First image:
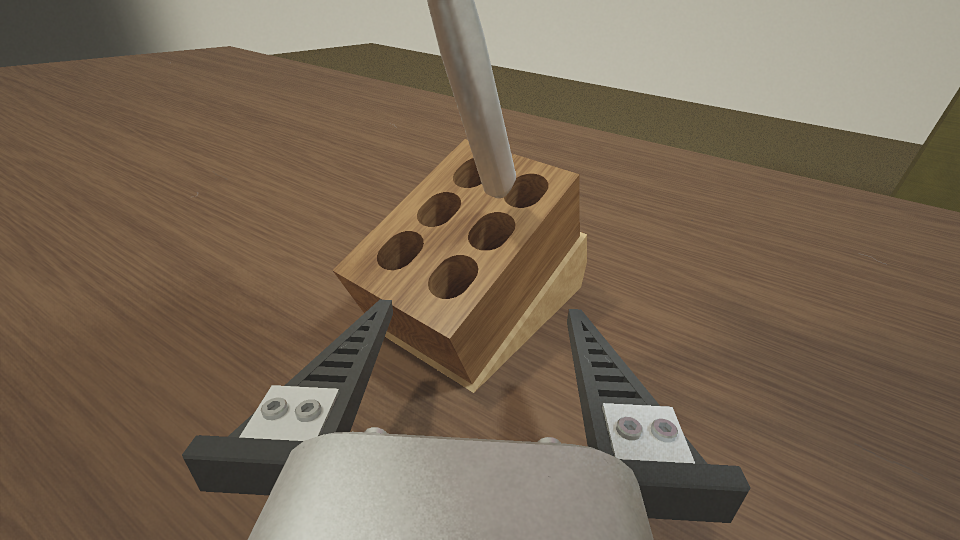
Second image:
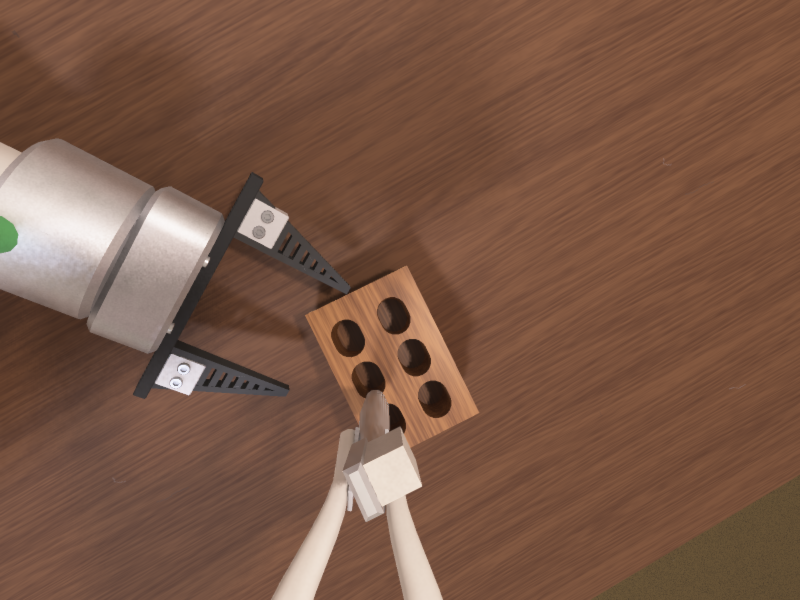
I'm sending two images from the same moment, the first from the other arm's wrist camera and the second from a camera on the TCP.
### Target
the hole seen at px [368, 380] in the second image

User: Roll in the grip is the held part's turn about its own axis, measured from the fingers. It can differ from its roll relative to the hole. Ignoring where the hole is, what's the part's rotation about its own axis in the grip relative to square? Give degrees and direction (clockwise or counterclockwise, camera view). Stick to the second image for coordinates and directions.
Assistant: 30° counterclockwise
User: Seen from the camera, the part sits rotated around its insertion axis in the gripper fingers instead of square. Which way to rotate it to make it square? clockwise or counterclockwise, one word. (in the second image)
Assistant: clockwise
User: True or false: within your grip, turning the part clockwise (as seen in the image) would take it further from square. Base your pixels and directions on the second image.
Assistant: False
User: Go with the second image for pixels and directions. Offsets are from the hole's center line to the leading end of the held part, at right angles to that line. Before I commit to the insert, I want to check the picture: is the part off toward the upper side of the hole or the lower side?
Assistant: It's off toward the lower side in the picture.
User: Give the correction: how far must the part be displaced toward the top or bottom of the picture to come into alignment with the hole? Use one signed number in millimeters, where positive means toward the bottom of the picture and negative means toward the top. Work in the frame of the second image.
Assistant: -9.1 mm
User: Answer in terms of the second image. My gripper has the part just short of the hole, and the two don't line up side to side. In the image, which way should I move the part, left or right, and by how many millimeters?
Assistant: Left, 4.7 mm
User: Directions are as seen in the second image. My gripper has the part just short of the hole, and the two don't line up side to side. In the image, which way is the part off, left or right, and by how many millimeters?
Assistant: Right, 4.7 mm
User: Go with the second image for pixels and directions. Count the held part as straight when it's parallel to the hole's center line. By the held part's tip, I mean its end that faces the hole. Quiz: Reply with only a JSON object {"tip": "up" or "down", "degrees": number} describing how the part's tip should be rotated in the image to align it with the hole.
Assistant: {"tip": "up", "degrees": 4}
